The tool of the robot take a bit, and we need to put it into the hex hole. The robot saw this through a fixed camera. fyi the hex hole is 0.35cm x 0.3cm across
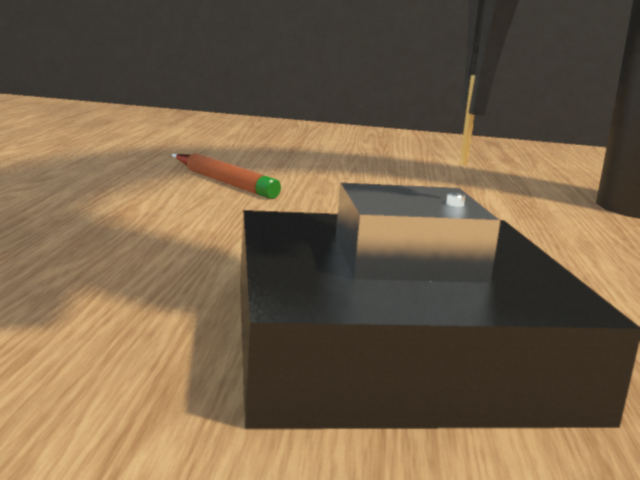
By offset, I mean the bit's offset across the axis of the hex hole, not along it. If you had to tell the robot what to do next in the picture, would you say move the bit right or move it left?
I'd say move it left.
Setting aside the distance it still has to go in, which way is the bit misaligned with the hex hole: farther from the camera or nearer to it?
Farther
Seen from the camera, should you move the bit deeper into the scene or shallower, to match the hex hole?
Shallower
